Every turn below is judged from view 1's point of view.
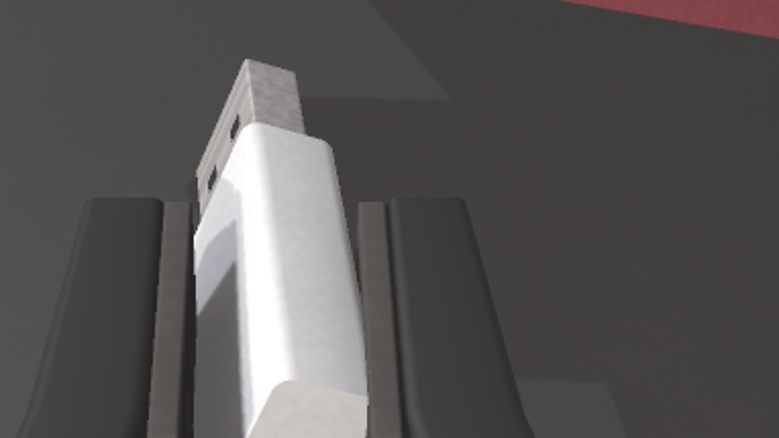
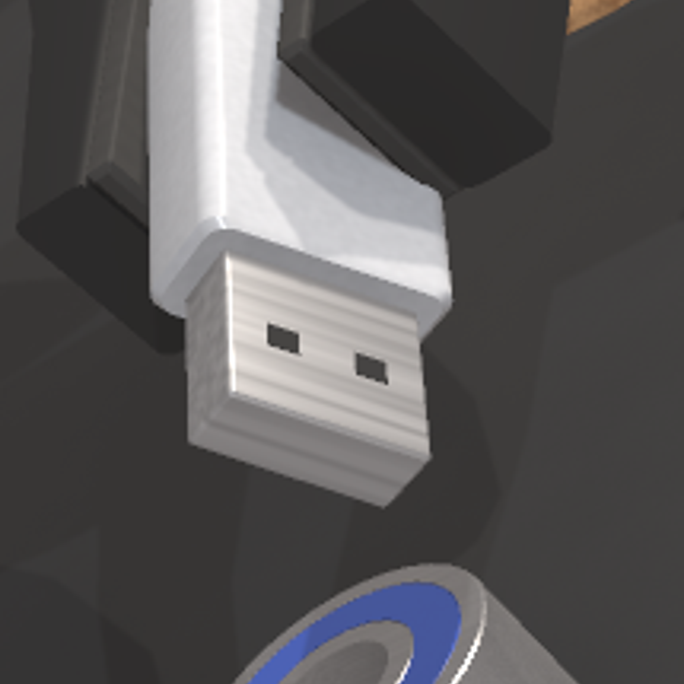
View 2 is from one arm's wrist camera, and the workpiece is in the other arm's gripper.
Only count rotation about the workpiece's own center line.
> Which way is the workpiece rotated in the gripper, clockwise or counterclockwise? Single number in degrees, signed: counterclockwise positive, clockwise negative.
-21
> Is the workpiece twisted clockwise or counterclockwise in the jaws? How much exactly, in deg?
clockwise, 21°
